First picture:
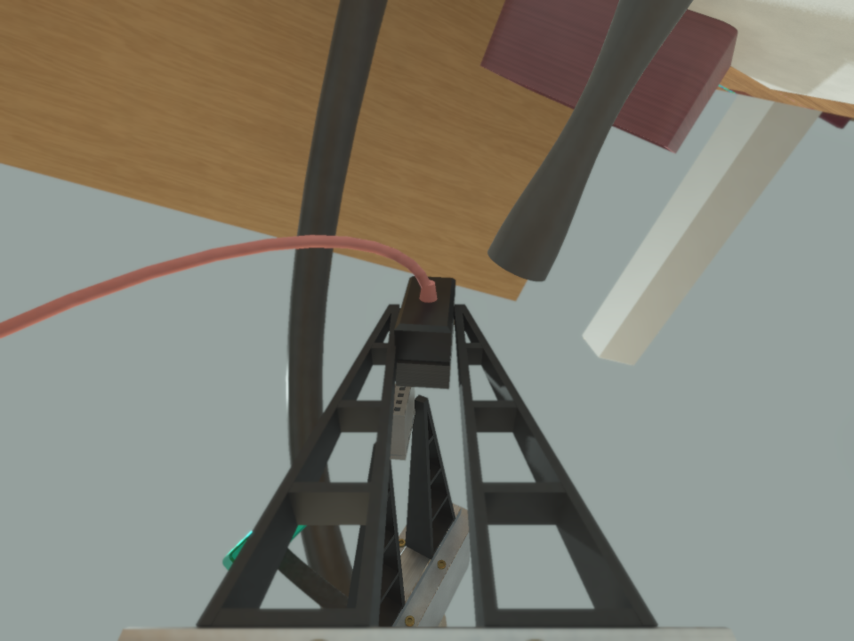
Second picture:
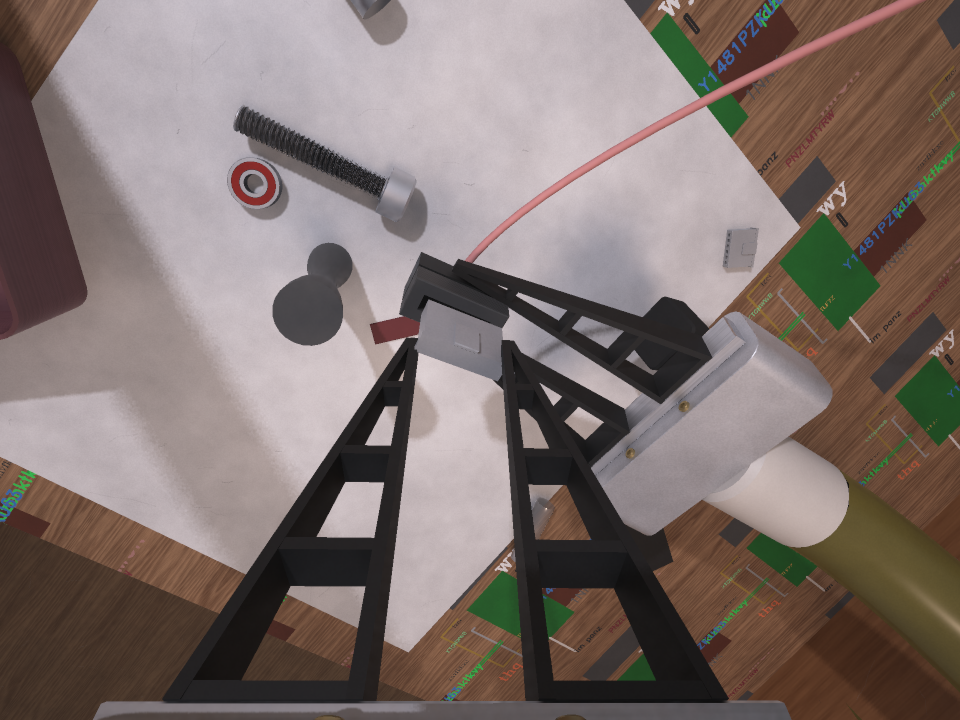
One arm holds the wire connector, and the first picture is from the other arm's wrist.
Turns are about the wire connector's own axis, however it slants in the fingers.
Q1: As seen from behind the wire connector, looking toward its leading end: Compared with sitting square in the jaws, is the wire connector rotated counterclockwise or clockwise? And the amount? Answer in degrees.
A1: clockwise, 23 degrees
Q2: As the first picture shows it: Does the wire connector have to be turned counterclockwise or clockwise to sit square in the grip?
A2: clockwise
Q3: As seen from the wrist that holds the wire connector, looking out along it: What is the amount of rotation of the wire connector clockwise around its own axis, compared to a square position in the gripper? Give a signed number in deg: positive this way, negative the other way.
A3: +23
